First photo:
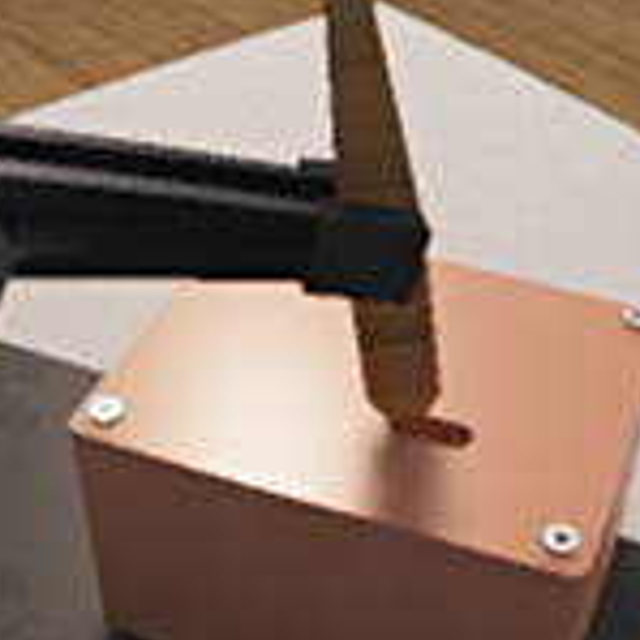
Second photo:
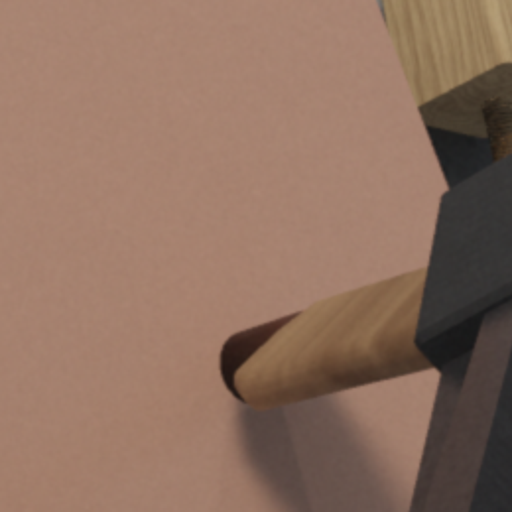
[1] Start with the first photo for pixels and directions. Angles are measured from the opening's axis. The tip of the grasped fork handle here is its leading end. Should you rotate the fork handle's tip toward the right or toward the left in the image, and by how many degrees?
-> Toward the left, 8°

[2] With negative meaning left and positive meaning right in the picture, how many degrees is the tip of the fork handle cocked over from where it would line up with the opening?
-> 8°

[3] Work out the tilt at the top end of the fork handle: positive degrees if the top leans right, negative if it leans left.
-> -8°

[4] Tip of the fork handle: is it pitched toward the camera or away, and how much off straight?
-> Away, 3°

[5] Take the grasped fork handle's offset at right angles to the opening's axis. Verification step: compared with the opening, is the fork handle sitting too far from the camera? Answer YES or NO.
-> YES

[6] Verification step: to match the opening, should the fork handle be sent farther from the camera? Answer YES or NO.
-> NO

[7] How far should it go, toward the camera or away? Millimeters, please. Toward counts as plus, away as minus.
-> +1 mm

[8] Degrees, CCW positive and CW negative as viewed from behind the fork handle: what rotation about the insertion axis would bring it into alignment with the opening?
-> -22°

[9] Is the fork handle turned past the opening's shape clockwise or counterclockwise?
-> counterclockwise

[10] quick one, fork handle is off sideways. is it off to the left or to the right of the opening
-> to the left

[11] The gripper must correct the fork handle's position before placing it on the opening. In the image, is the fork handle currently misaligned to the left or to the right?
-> To the left

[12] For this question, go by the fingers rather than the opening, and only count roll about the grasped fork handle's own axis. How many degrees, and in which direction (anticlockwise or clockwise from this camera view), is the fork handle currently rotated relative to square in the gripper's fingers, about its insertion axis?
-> 12°, clockwise

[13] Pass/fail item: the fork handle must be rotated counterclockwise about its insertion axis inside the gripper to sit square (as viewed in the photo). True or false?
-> True
